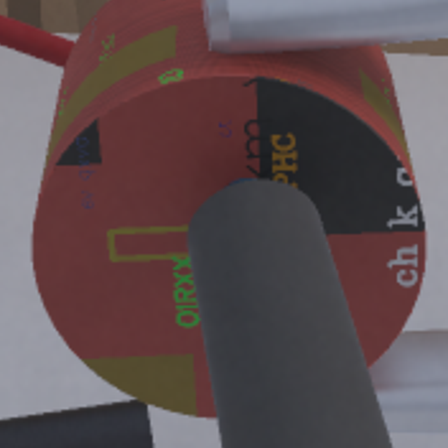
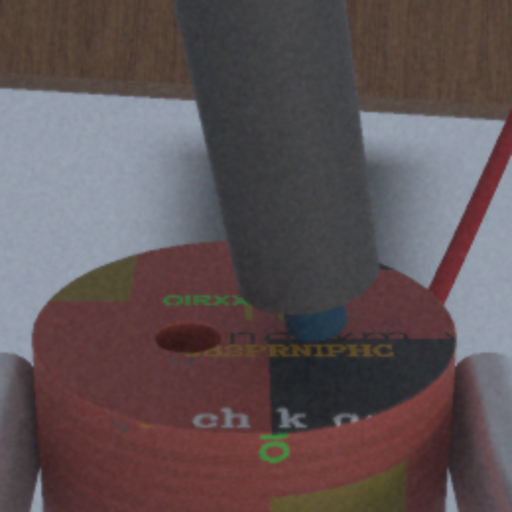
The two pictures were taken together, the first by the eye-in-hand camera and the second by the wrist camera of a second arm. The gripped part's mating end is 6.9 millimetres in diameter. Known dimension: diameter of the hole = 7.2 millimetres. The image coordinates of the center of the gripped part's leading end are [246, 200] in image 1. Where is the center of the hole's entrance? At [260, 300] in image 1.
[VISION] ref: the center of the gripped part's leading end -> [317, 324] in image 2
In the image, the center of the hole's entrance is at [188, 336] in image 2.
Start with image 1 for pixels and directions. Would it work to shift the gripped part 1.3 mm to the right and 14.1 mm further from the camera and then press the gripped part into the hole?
No. Tilt the gripped part's back end 7 deg to the left and 10 deg nearer to the camera, pivoting on its tip. Then make that move, and slide it straight in.
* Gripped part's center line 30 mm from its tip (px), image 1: [288, 373]
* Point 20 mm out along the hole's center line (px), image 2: [185, 163]
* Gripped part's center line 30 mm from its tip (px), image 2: [272, 75]
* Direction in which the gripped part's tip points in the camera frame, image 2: [0.17, 0.87, 0.47]
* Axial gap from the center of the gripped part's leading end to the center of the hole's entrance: 0.8 mm
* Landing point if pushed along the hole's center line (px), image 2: [316, 330]
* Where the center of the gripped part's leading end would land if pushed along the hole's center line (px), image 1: [245, 197]

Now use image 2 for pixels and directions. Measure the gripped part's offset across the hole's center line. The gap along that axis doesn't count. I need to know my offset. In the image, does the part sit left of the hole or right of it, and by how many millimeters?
Right of it, 14.1 mm
